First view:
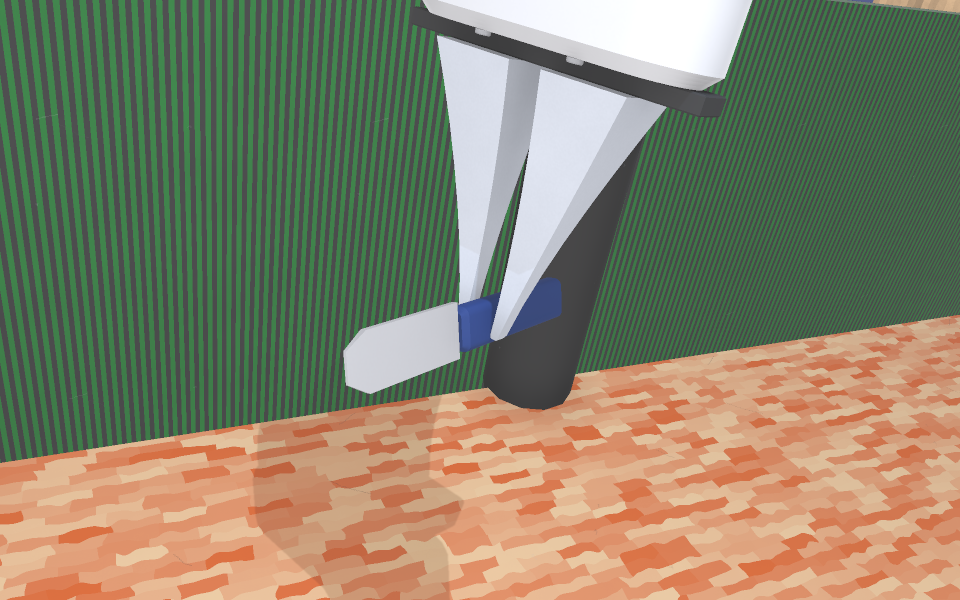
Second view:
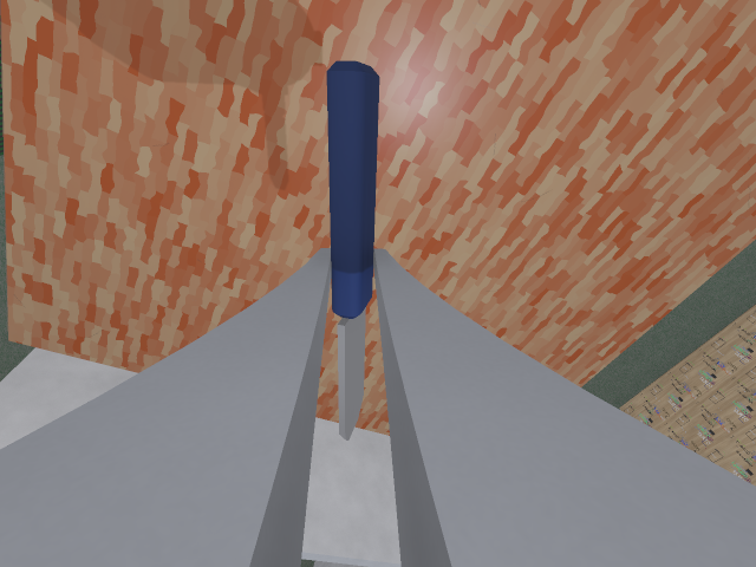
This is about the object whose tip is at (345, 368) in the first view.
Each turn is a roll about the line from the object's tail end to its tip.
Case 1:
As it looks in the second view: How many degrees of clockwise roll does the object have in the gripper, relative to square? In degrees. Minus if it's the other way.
19
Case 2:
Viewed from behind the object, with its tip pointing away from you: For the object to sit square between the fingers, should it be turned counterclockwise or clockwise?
Counterclockwise
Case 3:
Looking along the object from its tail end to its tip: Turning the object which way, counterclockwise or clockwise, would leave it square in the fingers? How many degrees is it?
Counterclockwise, 19°
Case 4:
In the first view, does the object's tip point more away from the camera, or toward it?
Toward
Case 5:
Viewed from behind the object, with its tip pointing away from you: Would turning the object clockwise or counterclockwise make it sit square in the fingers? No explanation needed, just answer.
Counterclockwise
